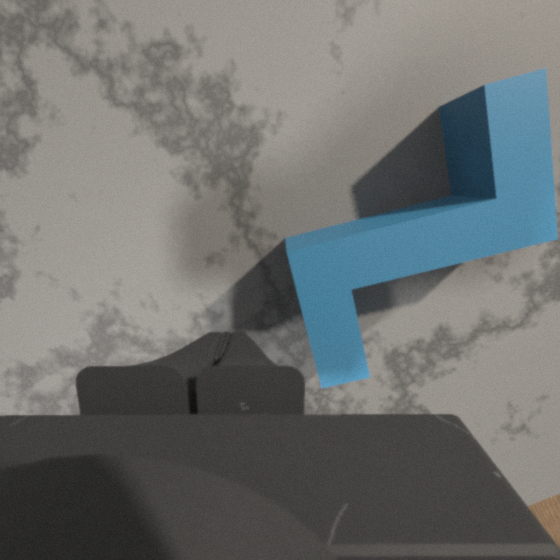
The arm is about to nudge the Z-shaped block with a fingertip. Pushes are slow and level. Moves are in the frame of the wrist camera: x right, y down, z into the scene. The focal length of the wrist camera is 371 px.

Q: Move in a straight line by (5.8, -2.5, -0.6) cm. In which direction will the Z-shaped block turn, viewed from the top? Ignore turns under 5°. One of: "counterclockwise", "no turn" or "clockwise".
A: counterclockwise
